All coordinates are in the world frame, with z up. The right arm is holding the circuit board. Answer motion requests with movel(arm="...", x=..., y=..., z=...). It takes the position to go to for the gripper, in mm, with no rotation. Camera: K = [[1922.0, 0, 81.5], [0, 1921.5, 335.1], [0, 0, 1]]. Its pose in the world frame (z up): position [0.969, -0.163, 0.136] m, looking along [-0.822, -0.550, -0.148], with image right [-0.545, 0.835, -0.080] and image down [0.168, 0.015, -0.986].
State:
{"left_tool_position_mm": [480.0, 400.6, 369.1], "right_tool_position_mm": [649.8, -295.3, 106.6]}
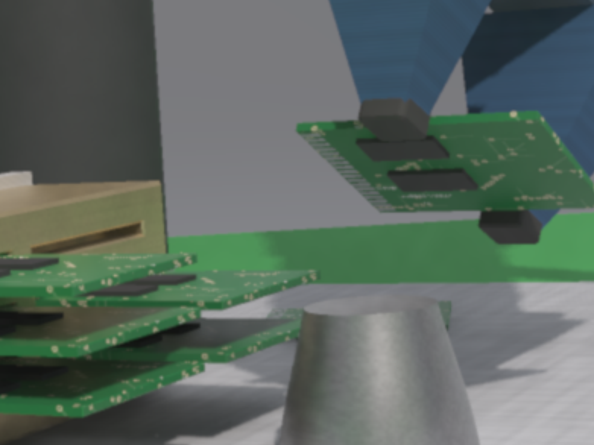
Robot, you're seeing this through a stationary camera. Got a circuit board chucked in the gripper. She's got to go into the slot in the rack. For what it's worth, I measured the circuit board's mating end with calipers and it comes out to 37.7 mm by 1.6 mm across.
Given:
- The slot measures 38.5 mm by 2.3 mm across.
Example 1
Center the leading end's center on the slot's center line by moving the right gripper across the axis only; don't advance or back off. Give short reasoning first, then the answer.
Now at [649.8, -295.3, 106.6]
Move by [19.6, 0.0, -10.1]
x: 649.8 + 19.6 = 669.4
y: -295.3 + 0.0 = -295.3
z: 106.6 - 10.1 = 96.5
So: movel(arm="right", x=669.4, y=-295.3, z=96.5)

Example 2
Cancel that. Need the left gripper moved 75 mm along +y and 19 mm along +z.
movel(arm="left", x=480.0, y=475.6, z=388.1)
